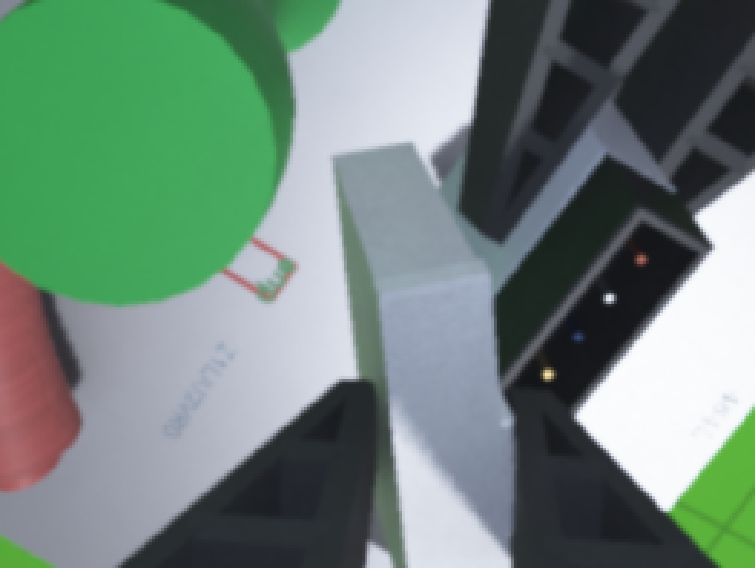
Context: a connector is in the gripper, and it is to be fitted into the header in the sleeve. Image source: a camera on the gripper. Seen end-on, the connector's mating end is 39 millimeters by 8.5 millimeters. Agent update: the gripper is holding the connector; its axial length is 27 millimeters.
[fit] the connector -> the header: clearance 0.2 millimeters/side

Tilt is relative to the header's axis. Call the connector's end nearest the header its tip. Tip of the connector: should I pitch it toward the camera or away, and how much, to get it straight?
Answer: Toward, 2°

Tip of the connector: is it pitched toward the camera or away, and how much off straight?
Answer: Away, 2°

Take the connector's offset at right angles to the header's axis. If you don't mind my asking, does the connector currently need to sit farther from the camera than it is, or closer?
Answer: farther

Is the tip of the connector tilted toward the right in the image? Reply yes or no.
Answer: no

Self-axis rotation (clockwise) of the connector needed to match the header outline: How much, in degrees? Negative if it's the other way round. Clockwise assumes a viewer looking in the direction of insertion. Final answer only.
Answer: 39

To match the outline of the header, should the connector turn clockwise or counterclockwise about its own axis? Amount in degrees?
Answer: 39° clockwise

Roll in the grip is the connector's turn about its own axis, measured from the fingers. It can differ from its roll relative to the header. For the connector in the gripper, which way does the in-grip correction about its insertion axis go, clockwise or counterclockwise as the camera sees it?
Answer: clockwise

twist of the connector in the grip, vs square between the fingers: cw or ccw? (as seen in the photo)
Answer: ccw

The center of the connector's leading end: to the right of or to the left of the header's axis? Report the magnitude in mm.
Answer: 17.3 mm left

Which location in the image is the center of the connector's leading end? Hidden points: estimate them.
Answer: (388, 310)

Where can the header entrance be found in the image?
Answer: (566, 364)

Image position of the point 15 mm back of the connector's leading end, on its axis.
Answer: (421, 402)

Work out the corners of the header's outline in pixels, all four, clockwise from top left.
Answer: (641, 219), (701, 253), (498, 498), (438, 471)

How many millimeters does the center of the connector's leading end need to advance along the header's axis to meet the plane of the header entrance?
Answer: 1.5 mm

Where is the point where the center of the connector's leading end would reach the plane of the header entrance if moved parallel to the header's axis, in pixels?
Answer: (387, 301)
